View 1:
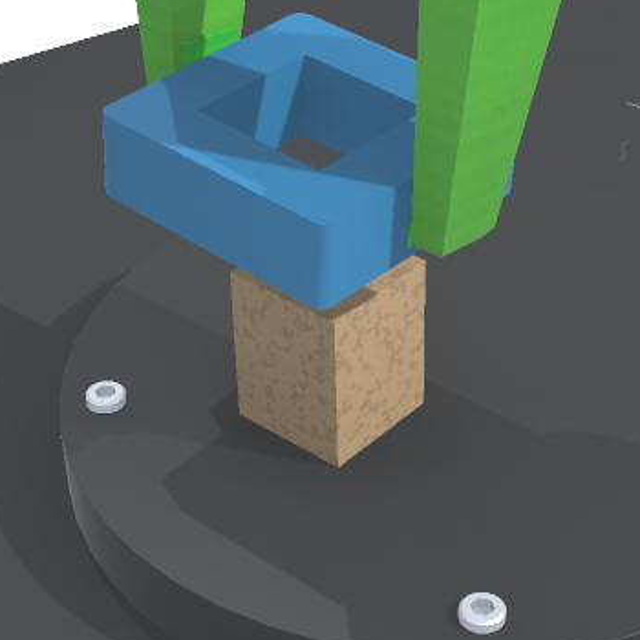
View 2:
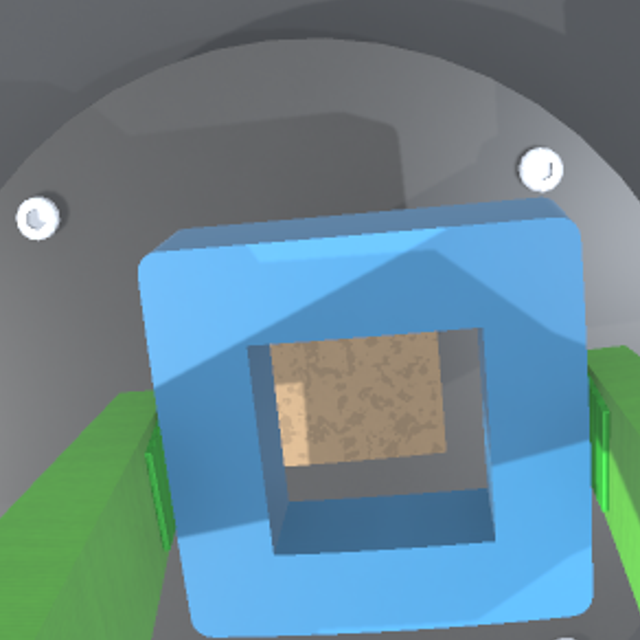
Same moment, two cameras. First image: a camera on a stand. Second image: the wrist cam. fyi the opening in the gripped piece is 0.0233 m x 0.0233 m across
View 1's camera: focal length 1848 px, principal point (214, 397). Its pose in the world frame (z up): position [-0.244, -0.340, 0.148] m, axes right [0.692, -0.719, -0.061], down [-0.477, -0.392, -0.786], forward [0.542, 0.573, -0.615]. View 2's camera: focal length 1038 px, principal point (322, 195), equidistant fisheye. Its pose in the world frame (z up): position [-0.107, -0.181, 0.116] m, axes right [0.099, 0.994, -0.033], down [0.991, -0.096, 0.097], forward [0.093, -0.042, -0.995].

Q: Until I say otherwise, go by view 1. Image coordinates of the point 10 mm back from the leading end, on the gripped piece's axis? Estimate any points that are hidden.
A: (310, 132)

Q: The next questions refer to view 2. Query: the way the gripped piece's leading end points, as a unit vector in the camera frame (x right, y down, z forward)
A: [0.09, -0.14, 0.99]

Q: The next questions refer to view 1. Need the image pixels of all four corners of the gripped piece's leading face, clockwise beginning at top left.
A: (99, 193), (296, 88), (516, 190), (321, 315)

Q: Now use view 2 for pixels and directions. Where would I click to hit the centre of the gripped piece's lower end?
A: (379, 402)

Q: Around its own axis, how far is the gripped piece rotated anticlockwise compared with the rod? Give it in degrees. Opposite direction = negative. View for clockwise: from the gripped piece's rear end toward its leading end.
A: 0

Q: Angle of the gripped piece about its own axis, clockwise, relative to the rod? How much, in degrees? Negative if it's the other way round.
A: 0

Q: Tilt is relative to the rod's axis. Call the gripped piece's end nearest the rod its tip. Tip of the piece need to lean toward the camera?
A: No

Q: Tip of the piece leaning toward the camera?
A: Yes

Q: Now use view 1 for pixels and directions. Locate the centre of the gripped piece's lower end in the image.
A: (308, 191)

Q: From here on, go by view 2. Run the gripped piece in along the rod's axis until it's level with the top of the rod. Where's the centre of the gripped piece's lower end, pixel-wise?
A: (377, 373)

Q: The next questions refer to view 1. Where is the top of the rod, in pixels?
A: (327, 266)

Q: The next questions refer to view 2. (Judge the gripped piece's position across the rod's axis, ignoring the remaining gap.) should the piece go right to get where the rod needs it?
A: no

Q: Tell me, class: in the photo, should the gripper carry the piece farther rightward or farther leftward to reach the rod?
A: It should carry it farther leftward.

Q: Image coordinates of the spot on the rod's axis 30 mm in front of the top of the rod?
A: (357, 465)

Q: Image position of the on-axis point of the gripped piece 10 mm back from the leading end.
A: (375, 434)

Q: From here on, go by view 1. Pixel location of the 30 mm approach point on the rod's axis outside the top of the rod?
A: (322, 90)

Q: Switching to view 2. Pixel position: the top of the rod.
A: (357, 382)

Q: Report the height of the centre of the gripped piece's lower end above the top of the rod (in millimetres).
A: 12.6 mm

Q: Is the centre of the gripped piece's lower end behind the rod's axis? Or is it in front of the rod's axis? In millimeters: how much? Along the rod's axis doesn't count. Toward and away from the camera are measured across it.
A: in front, 1.1 mm

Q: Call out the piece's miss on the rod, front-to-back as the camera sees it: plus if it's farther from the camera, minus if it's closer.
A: -1.1 mm

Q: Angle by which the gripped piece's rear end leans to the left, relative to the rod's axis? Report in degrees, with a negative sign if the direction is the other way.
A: +3

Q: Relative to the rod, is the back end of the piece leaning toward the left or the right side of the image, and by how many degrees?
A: Toward the left side, 3 degrees

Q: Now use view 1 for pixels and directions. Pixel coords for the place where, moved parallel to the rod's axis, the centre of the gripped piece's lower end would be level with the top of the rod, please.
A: (310, 262)
